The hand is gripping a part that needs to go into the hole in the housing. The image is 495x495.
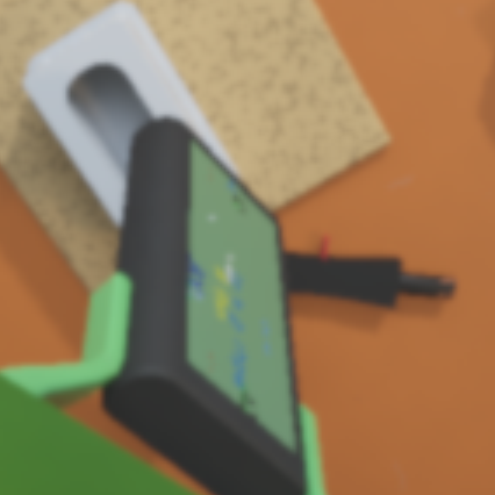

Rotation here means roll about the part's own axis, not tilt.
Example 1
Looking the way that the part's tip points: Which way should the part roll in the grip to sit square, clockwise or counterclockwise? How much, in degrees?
5.9° counterclockwise

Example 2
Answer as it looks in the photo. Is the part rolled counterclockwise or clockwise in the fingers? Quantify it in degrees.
5.9° clockwise

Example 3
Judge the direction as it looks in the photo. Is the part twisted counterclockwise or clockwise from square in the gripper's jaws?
Clockwise

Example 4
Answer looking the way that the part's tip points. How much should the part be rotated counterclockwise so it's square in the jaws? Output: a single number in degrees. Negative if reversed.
5.9
